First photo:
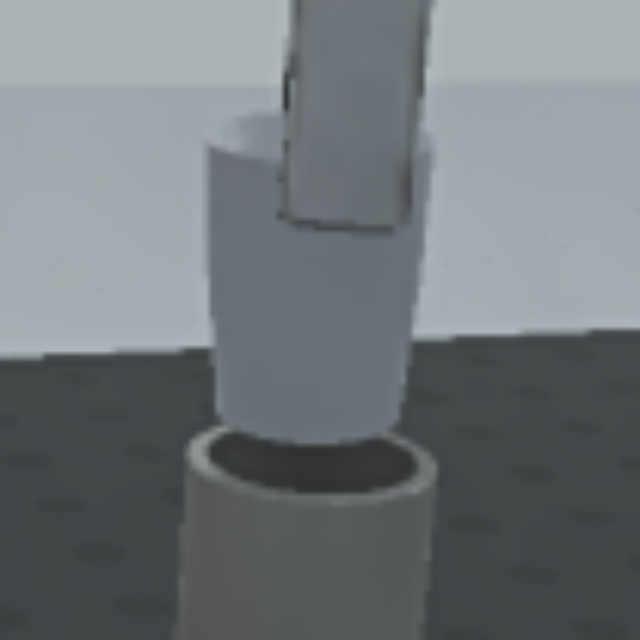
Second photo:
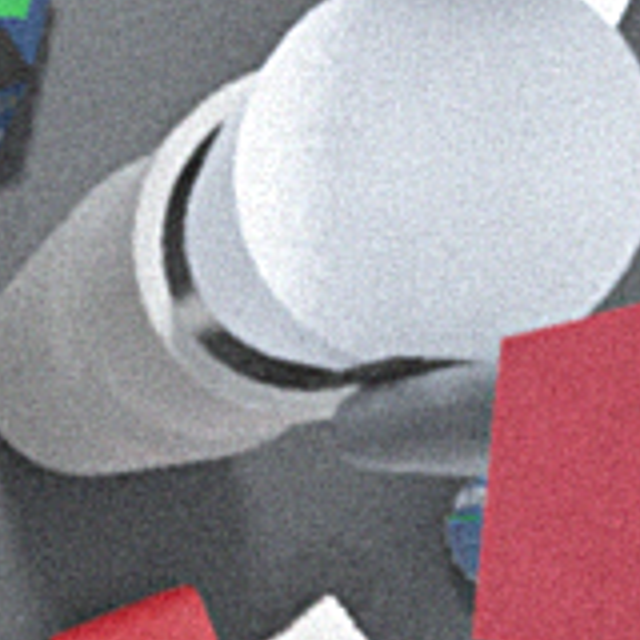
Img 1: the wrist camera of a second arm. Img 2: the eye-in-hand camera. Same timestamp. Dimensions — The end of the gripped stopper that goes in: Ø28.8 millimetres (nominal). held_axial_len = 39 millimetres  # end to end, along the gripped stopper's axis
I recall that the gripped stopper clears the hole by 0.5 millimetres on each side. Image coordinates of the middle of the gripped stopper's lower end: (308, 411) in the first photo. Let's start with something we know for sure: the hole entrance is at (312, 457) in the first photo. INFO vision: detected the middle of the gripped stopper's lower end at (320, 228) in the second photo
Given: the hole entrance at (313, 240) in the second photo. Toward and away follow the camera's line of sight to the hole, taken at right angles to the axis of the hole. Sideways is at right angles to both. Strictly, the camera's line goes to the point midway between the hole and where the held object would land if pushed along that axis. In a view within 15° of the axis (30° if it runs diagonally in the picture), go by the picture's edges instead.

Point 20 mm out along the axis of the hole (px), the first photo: (323, 321)
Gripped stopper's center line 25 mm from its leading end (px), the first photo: (315, 239)
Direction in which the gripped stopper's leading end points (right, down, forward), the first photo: [-0.02, 0.94, 0.35]
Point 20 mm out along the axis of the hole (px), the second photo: (374, 206)
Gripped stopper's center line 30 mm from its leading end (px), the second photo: (410, 184)
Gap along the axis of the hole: 6.7 mm
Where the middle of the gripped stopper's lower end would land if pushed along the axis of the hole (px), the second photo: (302, 239)
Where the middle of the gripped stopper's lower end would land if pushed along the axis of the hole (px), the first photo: (304, 456)

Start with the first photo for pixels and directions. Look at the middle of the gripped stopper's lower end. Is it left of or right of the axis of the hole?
Left

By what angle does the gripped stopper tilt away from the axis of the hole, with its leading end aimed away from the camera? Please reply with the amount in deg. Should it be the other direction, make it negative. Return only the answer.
2

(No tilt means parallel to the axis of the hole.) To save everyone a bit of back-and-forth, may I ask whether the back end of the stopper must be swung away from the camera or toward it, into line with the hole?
Away

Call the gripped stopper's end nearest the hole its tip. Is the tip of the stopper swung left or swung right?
It's swung right.
